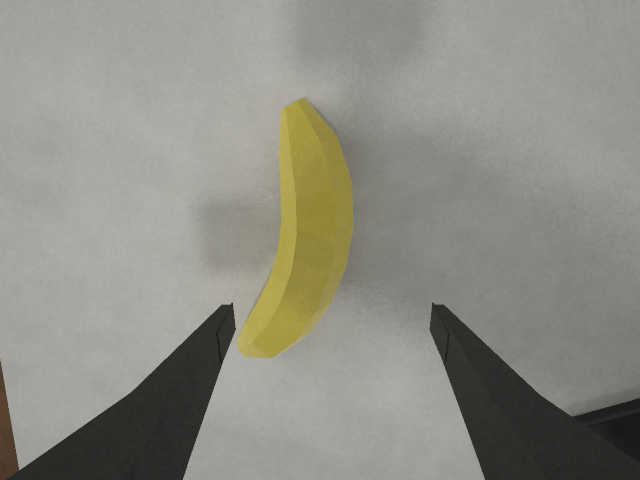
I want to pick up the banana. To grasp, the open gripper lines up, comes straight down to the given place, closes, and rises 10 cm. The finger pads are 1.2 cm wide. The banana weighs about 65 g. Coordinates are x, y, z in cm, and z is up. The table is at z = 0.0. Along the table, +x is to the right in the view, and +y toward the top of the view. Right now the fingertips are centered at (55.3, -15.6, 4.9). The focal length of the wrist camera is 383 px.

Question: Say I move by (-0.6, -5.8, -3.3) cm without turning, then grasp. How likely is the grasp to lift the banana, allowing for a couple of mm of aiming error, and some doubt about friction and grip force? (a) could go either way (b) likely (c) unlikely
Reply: c

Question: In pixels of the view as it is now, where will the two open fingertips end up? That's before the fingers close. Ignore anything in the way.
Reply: (247, 377) and (392, 378)

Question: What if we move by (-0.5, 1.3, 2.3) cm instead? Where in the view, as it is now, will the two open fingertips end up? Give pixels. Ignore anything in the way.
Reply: (197, 321) and (435, 321)

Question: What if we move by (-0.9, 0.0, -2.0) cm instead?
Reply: (224, 290) and (397, 290)
